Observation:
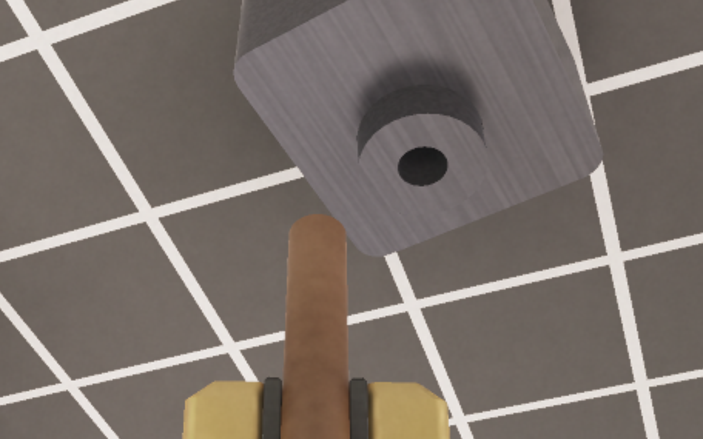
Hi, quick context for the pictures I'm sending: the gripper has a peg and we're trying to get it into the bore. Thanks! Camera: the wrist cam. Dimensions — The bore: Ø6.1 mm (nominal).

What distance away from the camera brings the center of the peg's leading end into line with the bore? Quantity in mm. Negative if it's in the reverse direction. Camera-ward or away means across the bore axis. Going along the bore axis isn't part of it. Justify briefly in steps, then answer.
Leading end at x=317, y=233, bore at x=422, y=166
Gap along the axis ≈ 21.7 mm
Pushed straight in, it lands at x=319, y=110
Its miss has a component of 63.0 px nearer to the camera
Scale that way ≈ 6.73 px/mm
Offset = 63.0 / 6.73 = 9.4 mm
Final answer: 9.4

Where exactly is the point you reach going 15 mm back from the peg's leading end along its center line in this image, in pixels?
x=316, y=342

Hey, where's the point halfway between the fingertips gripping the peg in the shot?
x=315, y=393

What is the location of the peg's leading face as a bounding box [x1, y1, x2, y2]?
[289, 212, 346, 254]

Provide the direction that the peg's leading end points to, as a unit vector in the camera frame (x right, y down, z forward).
[0.05, -0.71, 0.70]

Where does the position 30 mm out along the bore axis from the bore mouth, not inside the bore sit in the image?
x=441, y=349

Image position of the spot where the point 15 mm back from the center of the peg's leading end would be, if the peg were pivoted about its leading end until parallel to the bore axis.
x=316, y=342

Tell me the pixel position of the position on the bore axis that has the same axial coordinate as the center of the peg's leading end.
x=435, y=292
